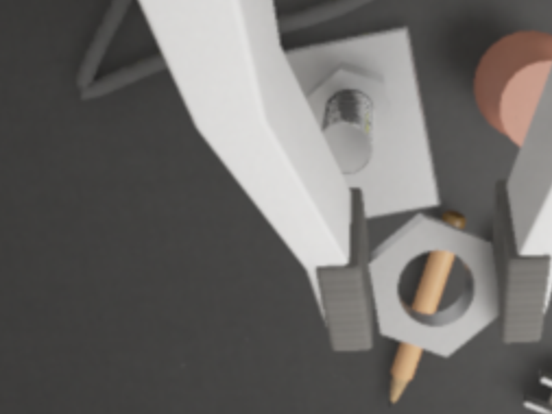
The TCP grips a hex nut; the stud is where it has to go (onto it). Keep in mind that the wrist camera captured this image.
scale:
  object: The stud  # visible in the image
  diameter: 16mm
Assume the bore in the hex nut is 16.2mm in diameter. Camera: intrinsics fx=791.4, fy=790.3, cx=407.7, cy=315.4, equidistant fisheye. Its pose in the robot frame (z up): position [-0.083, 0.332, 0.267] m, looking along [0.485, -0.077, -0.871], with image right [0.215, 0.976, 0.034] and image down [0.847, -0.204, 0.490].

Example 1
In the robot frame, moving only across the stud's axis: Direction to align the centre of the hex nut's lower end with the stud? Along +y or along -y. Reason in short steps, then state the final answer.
Move right ≈ -20.7 mm, along [0.22, 0.98, 0.00]
Move farther from the camera ≈ -14.2 mm, along [0.98, -0.22, 0.00]
y: -20.7 × 0.98 + -14.2 × -0.22 = -17.2 mm
Answer: -y
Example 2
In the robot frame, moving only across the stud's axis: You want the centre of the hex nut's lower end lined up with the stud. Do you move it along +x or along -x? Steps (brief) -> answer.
Move right ≈ -20.7 mm, along [0.22, 0.98, 0.00]
Move farther from the camera ≈ -14.2 mm, along [0.98, -0.22, 0.00]
x: -20.7 × 0.22 + -14.2 × 0.98 = -18.5 mm
Answer: -x
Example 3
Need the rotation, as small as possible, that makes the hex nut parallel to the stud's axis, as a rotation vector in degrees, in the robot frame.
[5, 16, 0]
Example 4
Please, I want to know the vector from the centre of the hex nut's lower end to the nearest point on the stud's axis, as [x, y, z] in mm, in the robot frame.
[-18.4, -17.2, 0.0]
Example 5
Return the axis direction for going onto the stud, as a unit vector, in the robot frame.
[0.00, 0.00, -1.00]
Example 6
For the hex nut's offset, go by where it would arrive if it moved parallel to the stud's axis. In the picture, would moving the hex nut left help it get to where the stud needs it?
Yes
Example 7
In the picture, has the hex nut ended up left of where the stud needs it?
No
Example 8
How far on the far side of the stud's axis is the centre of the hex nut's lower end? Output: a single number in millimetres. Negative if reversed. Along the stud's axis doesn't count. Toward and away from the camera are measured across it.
14.2
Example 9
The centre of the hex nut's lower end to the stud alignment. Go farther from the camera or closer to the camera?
closer
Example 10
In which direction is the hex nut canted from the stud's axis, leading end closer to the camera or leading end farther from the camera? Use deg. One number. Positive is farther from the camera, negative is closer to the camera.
17
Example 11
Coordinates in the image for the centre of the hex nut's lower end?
[430, 277]
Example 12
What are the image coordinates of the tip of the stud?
[344, 149]
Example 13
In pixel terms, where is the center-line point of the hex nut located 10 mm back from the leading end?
[434, 285]
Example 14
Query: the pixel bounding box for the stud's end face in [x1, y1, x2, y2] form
[318, 124, 370, 173]
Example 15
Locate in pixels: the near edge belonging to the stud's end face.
[343, 124]
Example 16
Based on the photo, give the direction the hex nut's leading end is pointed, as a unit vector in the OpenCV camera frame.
[-0.06, -0.21, 0.98]
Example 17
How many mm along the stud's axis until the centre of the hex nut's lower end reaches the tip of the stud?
51.8 mm
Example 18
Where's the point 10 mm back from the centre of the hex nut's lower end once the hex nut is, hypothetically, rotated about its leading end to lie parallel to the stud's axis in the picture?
[433, 299]
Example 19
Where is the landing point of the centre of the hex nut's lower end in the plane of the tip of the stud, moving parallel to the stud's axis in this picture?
[419, 196]
